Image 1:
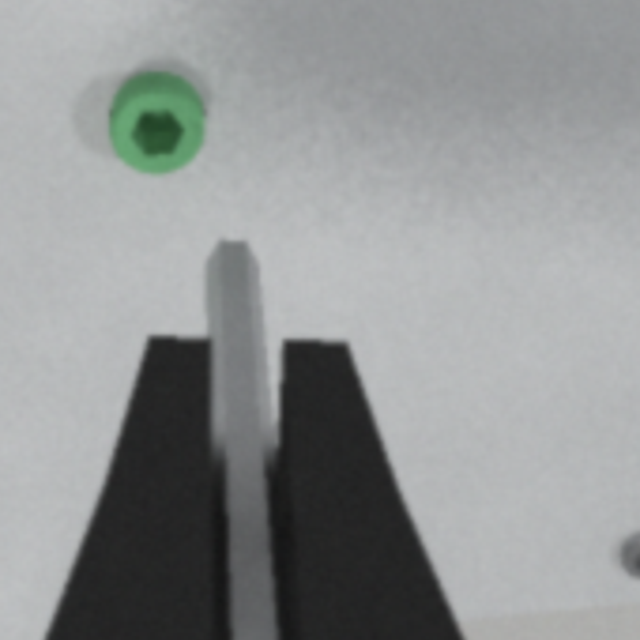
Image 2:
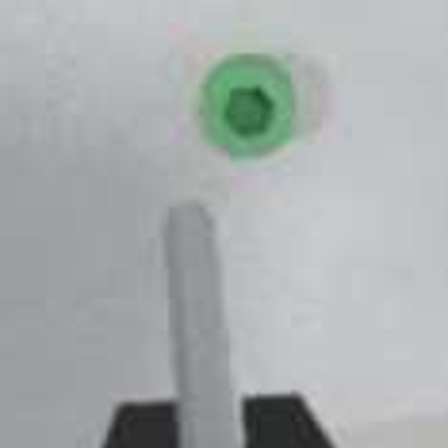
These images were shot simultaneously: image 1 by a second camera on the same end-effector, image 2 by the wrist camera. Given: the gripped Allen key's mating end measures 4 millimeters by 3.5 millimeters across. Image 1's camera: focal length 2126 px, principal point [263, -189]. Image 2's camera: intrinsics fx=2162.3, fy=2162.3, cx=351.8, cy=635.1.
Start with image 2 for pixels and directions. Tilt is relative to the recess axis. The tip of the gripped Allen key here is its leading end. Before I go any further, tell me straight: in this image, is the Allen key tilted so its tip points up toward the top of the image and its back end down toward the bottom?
Yes
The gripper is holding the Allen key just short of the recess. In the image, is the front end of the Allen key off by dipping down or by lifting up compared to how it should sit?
up
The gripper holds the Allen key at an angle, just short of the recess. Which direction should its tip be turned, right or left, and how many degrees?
Right, 2 degrees
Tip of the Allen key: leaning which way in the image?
Left
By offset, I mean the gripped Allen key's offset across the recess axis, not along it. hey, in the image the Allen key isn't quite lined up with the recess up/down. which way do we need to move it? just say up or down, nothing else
up
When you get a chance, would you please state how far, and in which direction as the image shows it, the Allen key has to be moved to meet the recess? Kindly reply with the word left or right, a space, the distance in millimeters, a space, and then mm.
right 5.3 mm
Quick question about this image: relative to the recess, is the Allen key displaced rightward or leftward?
It's displaced leftward.
